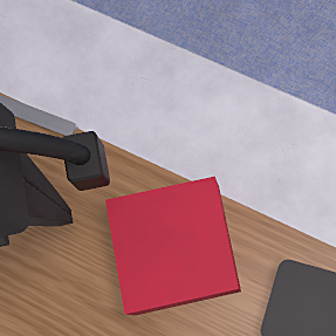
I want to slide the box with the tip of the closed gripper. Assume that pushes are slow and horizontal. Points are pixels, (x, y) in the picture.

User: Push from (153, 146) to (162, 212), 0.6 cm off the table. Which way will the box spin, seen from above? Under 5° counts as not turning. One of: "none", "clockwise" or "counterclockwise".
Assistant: none
